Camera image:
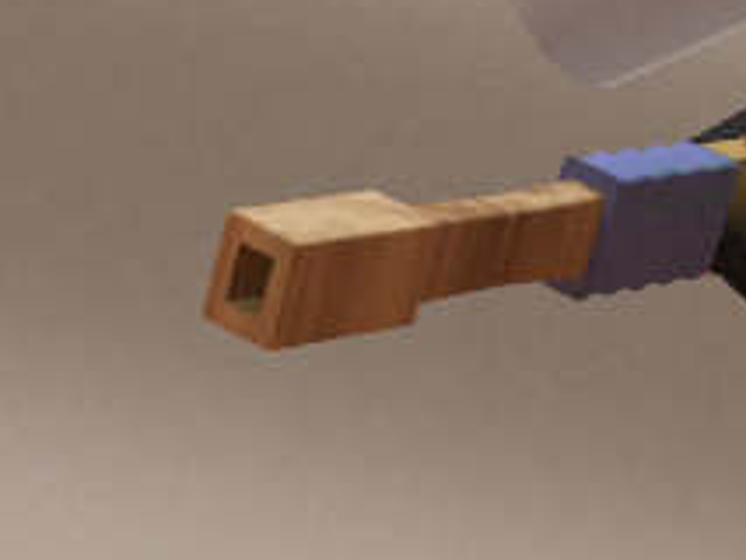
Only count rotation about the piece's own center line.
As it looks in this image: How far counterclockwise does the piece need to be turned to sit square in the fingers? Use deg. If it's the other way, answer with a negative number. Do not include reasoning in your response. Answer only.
-18
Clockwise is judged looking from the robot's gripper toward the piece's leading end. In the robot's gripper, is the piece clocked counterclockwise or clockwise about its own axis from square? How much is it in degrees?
18° clockwise
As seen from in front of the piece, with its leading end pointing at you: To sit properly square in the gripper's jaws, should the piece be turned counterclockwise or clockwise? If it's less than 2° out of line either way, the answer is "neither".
clockwise
